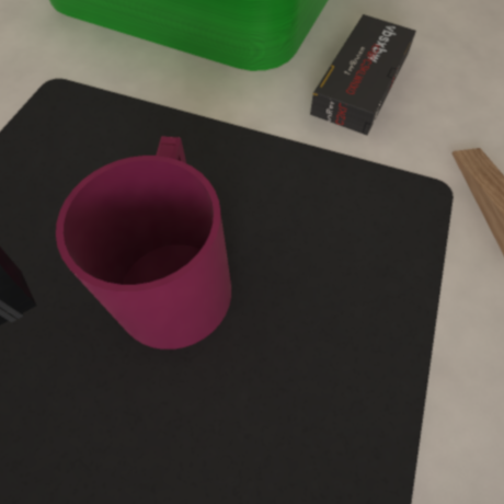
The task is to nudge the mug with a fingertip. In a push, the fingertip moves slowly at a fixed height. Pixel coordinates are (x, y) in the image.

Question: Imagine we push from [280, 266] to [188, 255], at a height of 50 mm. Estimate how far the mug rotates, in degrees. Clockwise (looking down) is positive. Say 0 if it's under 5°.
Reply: 0

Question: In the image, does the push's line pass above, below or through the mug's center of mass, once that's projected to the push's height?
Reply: Through it

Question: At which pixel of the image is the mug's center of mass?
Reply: [164, 257]

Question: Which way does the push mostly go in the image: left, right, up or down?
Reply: left
